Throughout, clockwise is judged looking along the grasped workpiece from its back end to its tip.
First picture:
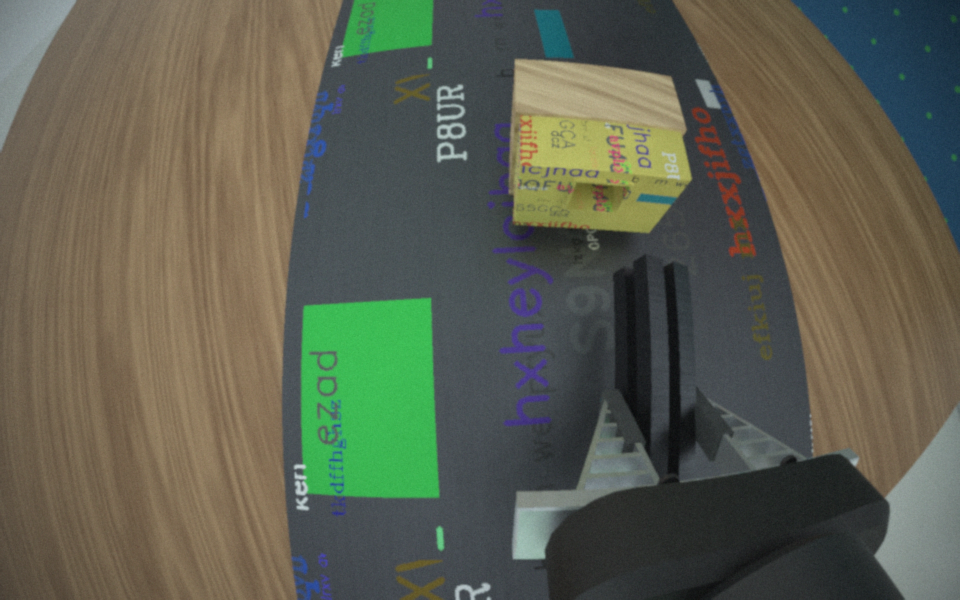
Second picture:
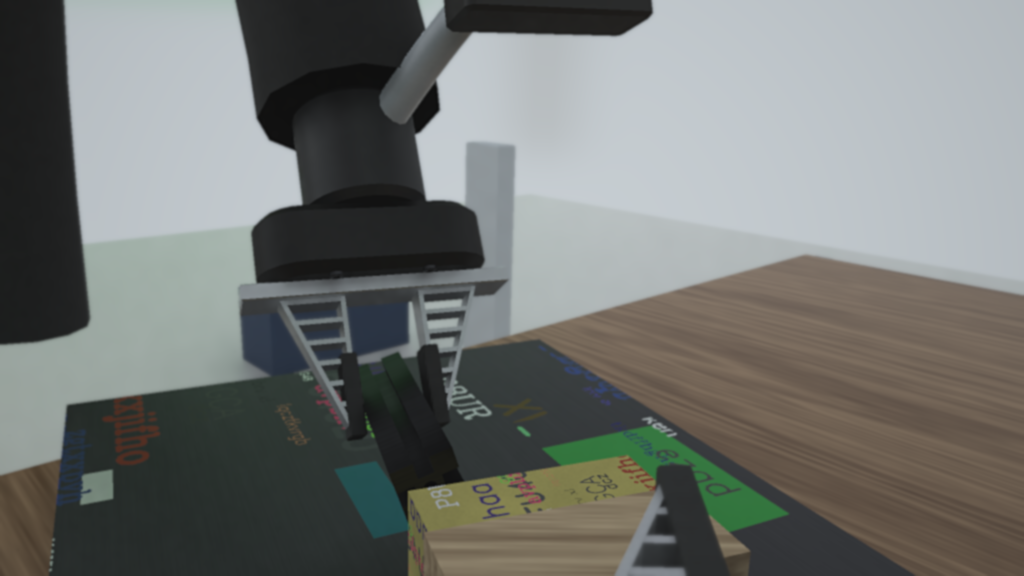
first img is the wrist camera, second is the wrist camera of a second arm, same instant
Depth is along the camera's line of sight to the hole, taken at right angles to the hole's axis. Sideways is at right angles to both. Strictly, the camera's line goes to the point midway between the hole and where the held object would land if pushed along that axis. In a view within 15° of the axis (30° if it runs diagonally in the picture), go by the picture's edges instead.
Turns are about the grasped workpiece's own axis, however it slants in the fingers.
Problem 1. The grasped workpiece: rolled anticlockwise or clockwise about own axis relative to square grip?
Clockwise
